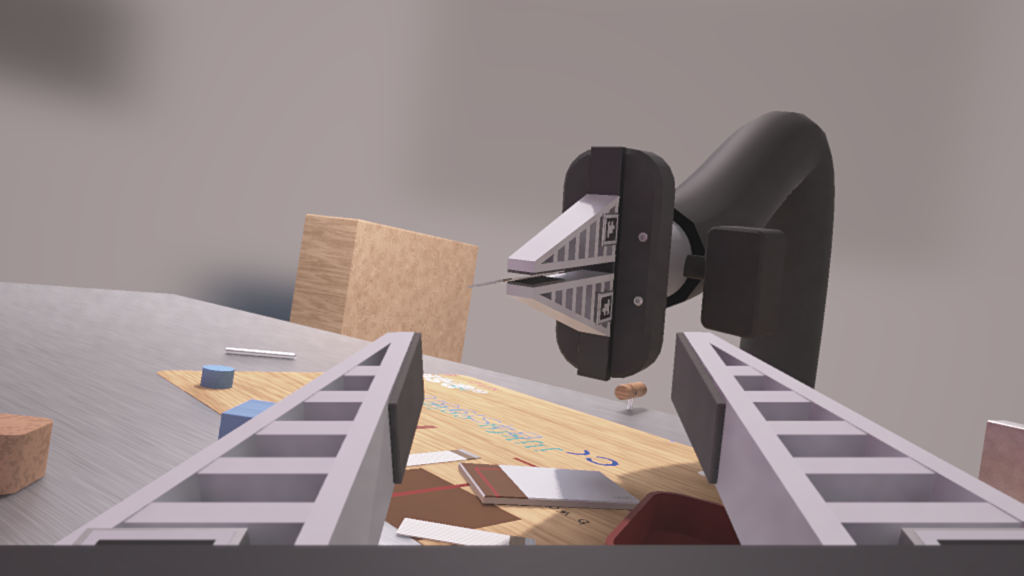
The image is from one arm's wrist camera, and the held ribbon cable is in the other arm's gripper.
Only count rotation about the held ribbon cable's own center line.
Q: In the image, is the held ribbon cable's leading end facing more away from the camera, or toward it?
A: Toward
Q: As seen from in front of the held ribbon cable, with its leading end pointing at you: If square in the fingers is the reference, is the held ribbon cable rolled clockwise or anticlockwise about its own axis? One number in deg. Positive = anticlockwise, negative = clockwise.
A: 16
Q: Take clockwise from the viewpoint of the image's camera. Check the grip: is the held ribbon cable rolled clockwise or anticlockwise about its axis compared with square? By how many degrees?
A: Anticlockwise, 16 degrees
